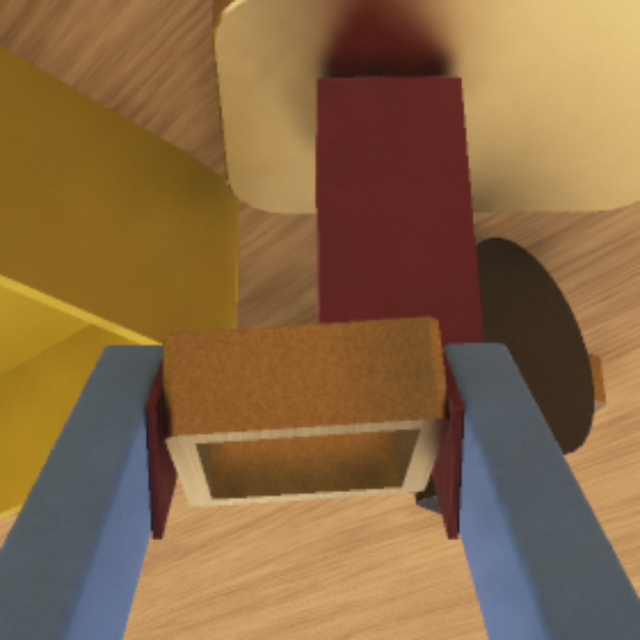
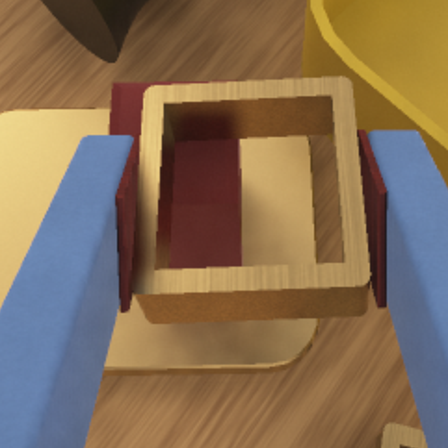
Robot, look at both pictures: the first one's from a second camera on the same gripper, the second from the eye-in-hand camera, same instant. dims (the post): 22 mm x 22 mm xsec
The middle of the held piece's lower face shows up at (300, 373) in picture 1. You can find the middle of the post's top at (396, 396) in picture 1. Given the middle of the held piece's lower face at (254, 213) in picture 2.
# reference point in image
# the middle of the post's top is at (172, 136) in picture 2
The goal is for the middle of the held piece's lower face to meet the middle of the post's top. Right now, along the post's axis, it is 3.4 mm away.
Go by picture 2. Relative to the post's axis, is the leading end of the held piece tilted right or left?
Right
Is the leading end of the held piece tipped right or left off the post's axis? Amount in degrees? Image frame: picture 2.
3° right
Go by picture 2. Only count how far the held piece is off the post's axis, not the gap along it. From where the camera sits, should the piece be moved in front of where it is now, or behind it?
behind
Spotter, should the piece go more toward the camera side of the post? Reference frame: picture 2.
No
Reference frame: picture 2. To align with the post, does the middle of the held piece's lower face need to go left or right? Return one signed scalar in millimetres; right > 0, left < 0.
-12
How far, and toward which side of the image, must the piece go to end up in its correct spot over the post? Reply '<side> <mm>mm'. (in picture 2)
left 12mm
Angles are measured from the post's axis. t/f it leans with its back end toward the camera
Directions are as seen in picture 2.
false
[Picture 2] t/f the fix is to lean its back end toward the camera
true
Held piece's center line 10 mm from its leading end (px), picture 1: (306, 447)
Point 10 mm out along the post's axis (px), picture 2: (167, 111)
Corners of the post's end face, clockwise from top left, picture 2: (121, 87), (225, 86), (225, 187), (114, 189)
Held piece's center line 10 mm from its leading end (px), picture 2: (249, 185)
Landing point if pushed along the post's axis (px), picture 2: (254, 220)
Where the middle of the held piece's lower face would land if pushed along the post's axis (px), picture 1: (300, 350)
